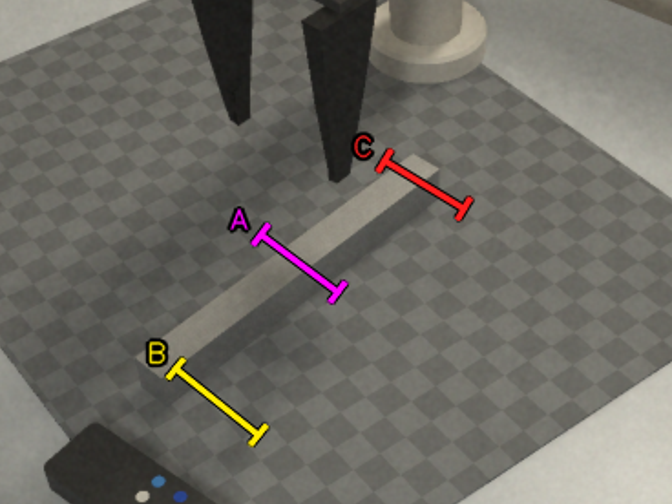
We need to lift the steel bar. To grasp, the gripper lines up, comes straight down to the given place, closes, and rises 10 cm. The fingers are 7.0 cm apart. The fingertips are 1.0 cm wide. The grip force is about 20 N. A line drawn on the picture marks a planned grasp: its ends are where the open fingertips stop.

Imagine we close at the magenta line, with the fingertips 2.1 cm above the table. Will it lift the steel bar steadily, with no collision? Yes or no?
Yes
